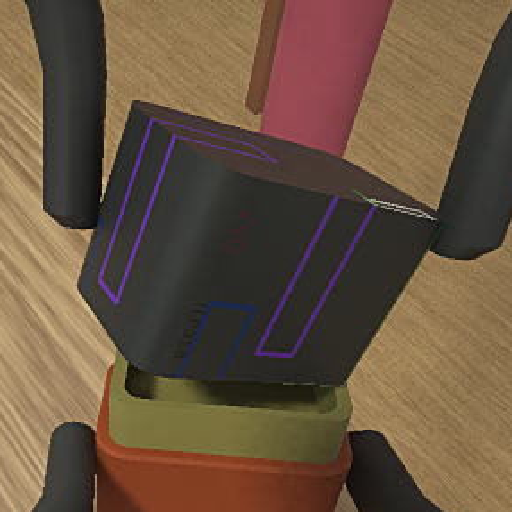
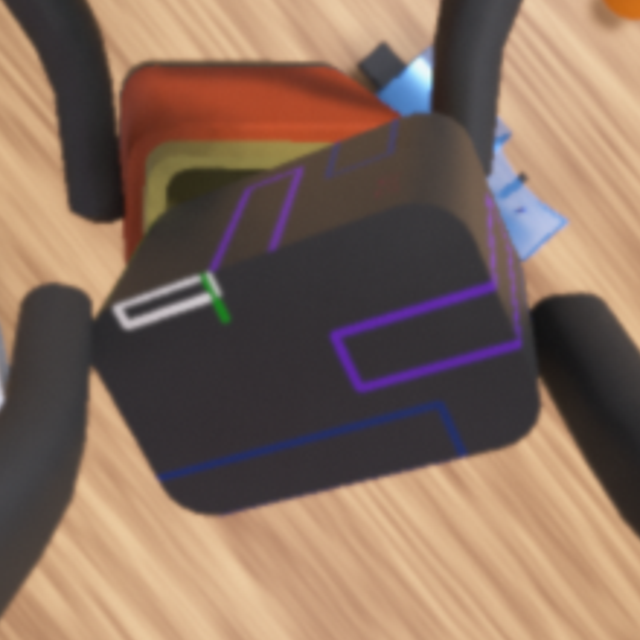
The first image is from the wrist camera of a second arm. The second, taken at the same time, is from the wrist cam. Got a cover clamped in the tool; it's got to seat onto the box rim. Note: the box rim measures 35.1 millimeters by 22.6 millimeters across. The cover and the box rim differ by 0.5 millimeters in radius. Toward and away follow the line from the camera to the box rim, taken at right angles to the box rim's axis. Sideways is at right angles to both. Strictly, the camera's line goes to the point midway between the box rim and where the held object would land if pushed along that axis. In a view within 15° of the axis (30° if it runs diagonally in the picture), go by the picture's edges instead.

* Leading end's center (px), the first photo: (212, 332)
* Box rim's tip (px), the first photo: (228, 365)
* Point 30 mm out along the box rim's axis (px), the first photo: (260, 169)
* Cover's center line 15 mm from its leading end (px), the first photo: (256, 237)
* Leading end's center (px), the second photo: (327, 262)
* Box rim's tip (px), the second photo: (291, 249)
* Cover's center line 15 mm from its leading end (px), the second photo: (313, 324)
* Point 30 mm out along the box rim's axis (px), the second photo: (345, 347)
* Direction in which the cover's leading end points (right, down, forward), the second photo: [0.29, -0.45, 0.84]
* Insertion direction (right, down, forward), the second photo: [0.01, -0.35, 0.94]
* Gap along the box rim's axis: 6.1 mm
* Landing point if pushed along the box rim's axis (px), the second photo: (317, 246)
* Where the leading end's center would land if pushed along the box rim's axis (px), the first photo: (208, 365)

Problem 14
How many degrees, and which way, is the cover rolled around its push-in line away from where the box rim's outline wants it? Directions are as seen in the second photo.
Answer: 28° counterclockwise.

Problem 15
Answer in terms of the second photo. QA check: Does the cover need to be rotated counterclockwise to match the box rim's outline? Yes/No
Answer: No

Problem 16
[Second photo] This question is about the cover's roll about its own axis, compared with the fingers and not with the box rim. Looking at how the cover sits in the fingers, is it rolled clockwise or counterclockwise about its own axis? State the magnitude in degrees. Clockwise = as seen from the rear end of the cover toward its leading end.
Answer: Counterclockwise, 29°

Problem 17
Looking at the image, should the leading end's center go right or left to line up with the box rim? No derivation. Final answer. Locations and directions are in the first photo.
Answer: Right

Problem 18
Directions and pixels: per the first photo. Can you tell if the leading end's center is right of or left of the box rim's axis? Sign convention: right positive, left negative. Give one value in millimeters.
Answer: -3.0
